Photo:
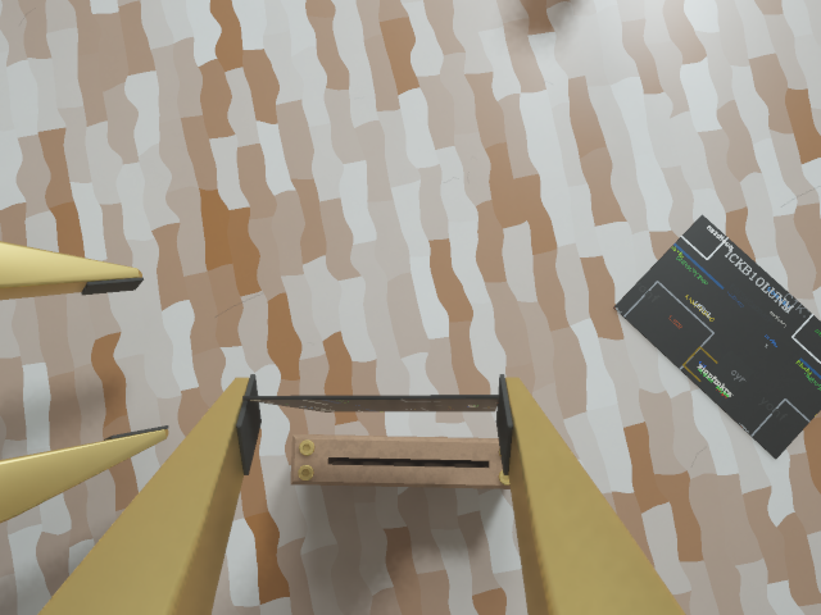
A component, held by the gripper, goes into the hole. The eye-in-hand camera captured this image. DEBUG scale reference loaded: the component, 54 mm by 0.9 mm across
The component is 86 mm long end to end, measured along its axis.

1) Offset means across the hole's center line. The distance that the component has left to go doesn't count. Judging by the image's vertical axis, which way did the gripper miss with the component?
Up

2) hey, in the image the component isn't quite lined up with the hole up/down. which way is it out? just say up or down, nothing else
up

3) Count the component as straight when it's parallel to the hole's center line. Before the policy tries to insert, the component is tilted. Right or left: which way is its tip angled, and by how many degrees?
Right, 6 degrees

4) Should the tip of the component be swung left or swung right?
It should be swung left.
